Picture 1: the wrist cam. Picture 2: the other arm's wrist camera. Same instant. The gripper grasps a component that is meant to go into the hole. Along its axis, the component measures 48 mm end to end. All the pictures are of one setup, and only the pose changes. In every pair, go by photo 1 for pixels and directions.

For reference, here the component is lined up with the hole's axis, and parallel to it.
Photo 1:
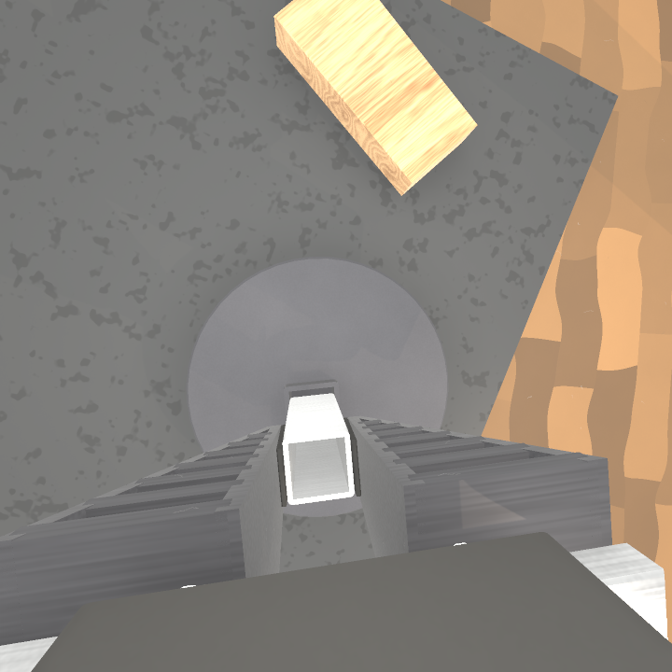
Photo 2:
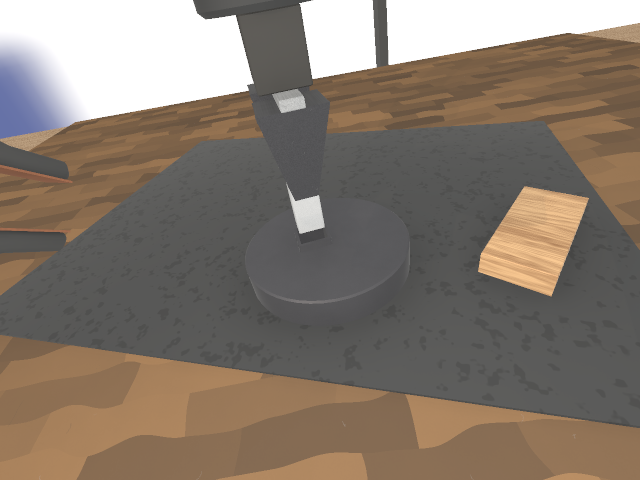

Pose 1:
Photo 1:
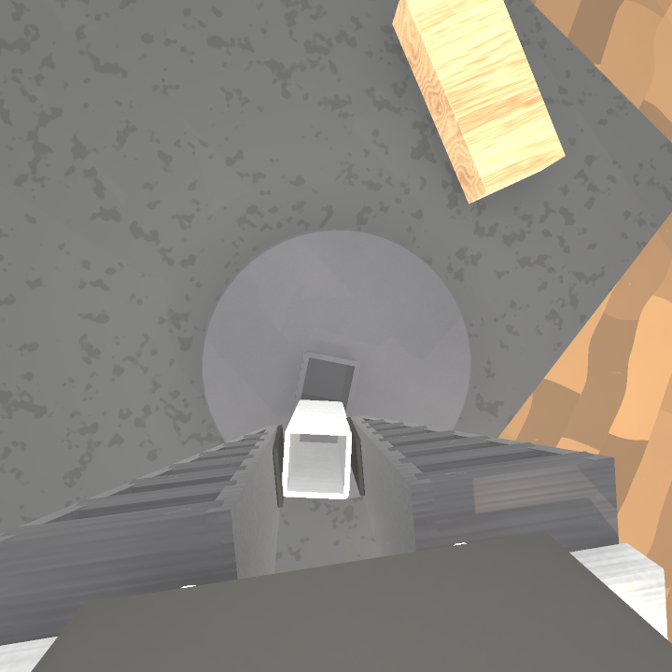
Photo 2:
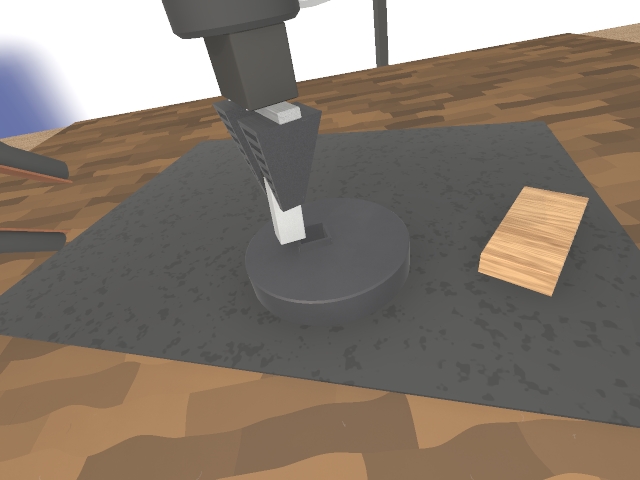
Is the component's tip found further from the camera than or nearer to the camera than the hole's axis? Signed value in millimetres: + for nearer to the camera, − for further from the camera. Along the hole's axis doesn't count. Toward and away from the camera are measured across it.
-15.4
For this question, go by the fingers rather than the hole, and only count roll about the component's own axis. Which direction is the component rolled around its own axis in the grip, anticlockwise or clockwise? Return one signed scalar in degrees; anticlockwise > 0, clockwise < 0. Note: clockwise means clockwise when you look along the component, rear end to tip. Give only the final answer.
-8
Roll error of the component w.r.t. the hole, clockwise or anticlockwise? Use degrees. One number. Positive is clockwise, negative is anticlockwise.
-8
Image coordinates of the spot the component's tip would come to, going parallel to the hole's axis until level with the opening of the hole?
[319, 421]
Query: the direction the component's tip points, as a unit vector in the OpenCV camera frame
[-0.03, 0.06, 1.00]

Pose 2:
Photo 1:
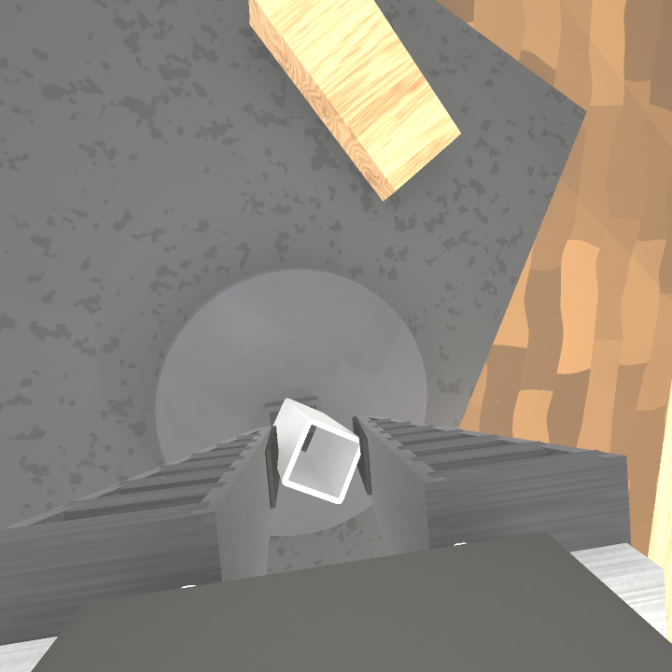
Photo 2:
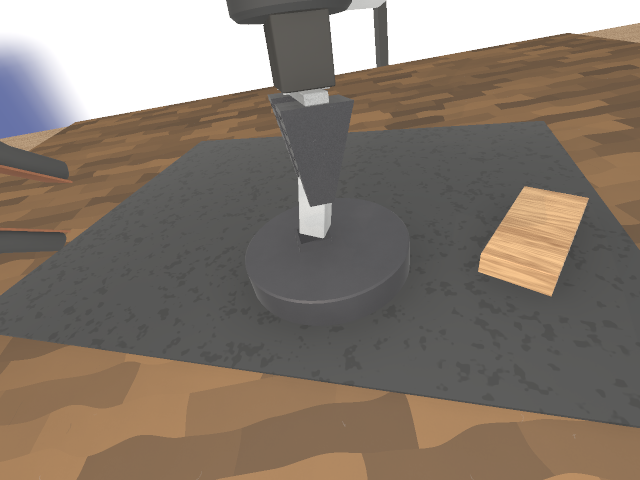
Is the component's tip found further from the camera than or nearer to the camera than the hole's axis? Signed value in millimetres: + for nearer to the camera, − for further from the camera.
3.4
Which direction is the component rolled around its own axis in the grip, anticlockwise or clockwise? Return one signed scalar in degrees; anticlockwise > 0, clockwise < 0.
-30
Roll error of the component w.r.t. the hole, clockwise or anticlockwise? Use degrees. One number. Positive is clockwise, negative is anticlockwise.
31
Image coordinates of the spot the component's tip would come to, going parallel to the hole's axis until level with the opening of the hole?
[295, 423]
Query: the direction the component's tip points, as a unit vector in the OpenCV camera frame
[-0.29, 0.09, 0.95]

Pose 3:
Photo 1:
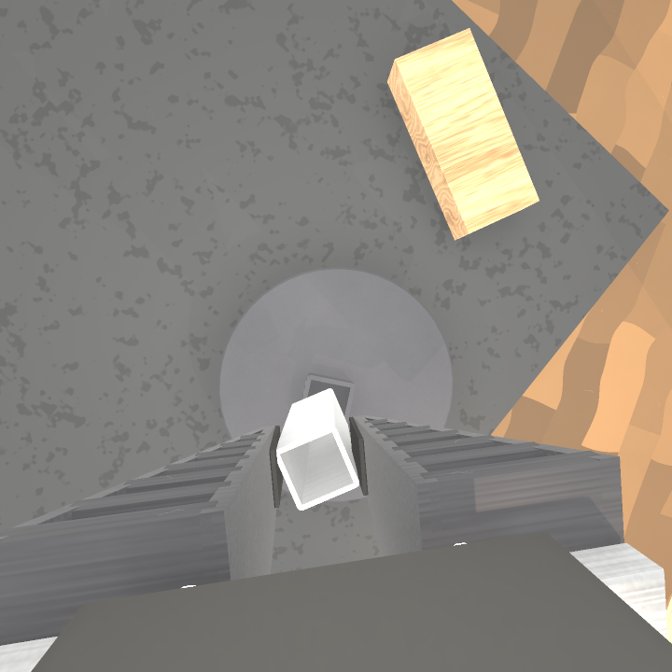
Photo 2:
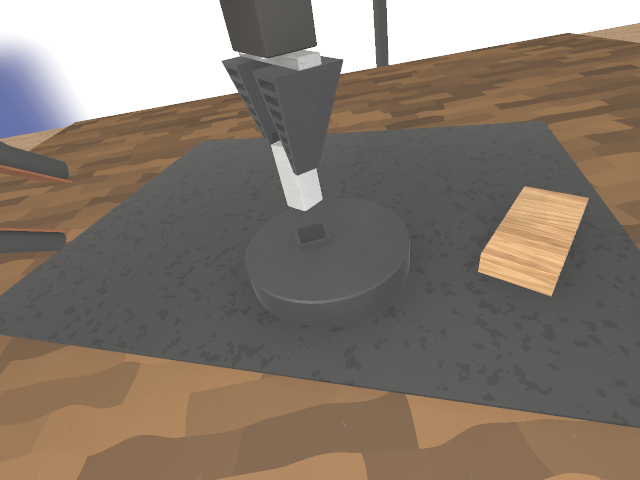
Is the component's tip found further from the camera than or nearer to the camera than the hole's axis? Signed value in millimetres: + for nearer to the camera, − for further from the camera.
2.0
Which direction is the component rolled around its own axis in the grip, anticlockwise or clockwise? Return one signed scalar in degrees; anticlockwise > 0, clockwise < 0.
18
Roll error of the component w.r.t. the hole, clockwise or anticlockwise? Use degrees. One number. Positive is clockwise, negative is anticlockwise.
-35
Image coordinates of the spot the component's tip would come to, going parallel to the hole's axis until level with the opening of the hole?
[318, 400]
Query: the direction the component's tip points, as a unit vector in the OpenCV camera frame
[-0.03, -0.04, 1.00]

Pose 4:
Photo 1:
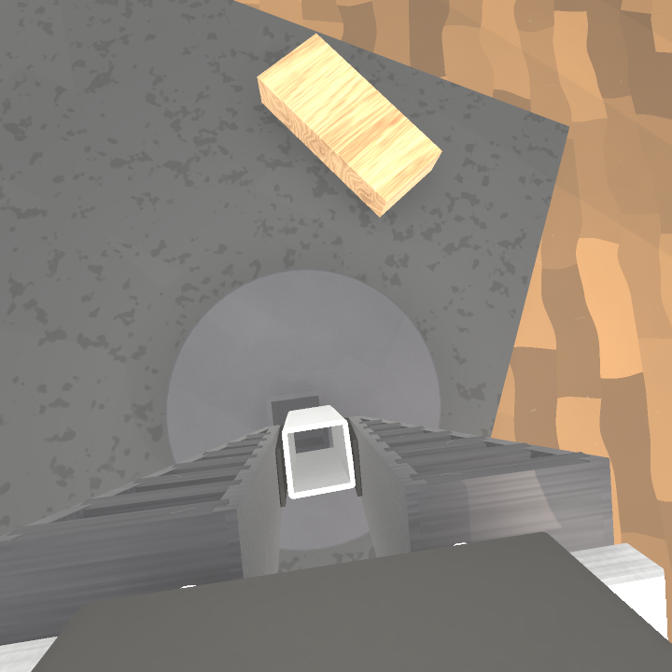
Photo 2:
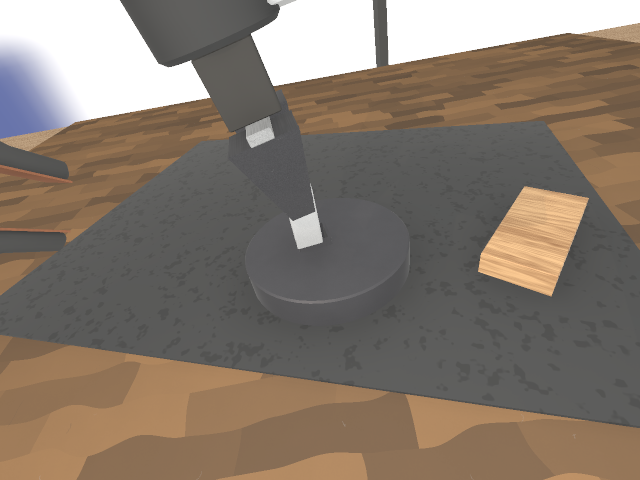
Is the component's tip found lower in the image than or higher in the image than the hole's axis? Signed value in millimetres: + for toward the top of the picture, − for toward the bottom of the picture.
-3.4
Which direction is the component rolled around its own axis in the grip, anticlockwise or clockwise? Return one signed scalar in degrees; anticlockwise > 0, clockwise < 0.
2
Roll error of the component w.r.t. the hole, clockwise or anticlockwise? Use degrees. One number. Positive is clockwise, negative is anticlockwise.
0
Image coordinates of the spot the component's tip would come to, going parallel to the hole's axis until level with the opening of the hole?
[312, 430]
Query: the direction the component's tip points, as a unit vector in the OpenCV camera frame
[-0.11, 0.15, 0.98]

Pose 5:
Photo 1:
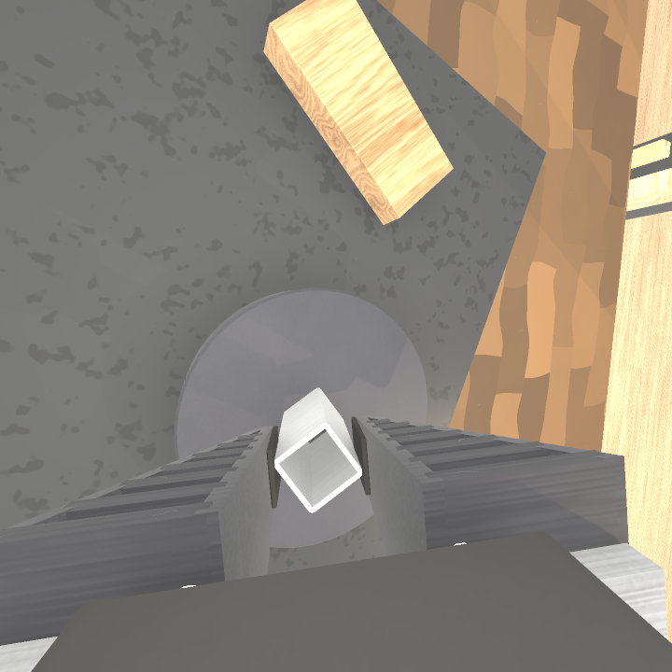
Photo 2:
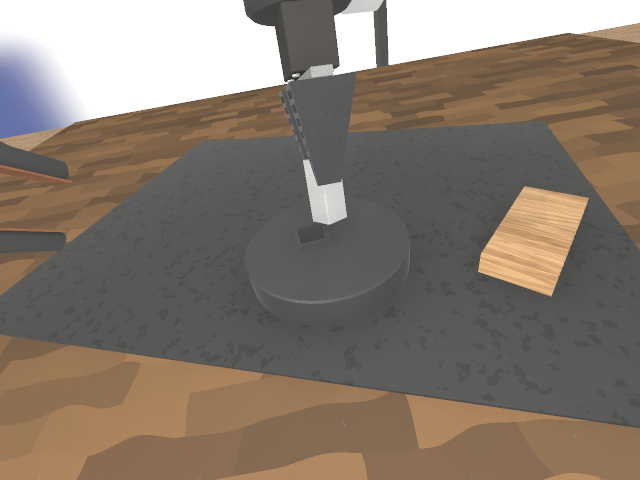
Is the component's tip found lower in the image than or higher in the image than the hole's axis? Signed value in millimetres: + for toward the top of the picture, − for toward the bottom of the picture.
16.3
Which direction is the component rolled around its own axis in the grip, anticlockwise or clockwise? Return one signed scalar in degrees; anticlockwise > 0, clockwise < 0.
31
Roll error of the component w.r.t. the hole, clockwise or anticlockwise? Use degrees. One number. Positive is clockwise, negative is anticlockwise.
-31
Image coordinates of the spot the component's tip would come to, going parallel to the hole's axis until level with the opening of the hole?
[309, 412]
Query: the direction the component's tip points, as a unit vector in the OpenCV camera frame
[-0.09, -0.03, 1.00]
